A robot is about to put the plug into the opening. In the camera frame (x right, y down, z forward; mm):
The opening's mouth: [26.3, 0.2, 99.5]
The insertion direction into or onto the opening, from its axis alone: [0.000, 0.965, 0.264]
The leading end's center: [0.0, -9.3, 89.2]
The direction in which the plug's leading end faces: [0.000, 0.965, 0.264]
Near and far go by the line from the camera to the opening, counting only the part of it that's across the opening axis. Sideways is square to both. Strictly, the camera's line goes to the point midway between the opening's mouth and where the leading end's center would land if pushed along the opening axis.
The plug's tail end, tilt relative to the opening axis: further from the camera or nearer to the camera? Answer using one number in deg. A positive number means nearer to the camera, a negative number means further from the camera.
0.0
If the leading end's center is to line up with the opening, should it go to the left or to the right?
right
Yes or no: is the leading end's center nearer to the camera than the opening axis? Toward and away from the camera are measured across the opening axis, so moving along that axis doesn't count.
yes
